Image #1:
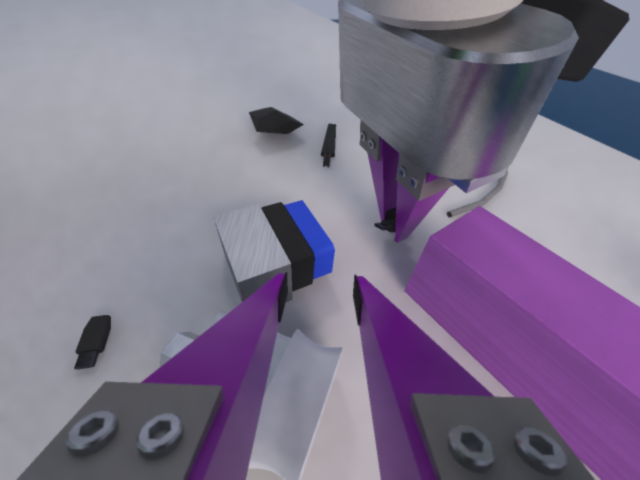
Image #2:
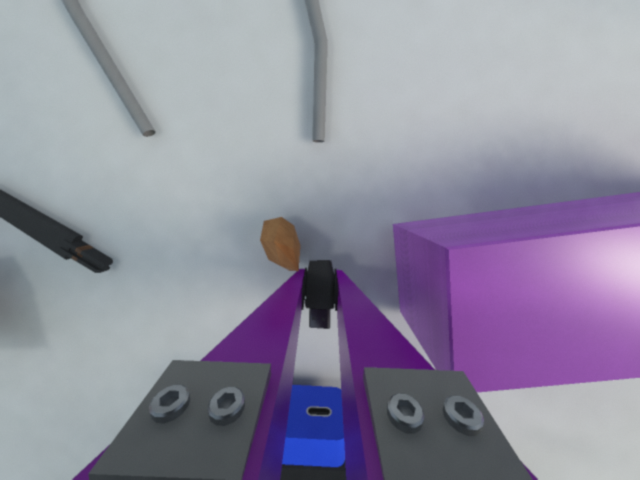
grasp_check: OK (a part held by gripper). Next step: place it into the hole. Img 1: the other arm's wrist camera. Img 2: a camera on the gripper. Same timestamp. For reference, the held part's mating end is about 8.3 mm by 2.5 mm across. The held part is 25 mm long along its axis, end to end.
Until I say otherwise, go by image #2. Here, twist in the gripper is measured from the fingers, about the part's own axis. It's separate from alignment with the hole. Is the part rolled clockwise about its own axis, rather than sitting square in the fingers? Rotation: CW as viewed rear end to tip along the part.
Yes
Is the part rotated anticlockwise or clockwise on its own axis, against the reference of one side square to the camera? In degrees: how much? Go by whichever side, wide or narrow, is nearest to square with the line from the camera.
Clockwise, 20°
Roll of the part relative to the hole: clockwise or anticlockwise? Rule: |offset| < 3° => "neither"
Clockwise
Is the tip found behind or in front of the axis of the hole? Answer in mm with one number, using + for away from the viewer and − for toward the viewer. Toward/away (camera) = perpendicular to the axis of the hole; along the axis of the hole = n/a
-1.1
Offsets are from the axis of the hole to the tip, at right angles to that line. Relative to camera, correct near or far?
Far
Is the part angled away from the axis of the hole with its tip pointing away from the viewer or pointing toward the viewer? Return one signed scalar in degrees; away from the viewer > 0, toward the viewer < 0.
-21
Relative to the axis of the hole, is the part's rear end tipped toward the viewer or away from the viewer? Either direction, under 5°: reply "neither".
Away
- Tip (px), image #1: (378, 226)
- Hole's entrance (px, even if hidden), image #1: (324, 247)
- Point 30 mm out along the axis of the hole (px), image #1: (369, 232)
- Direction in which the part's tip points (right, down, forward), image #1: [-0.80, 0.05, -0.59]
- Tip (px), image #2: (319, 327)
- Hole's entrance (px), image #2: (319, 411)
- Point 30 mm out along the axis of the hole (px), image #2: (321, 343)
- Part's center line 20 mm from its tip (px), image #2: (320, 273)
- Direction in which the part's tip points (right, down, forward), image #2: [-0.02, 0.98, -0.19]
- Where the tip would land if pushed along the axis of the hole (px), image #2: (316, 413)
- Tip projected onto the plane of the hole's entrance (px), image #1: (324, 245)
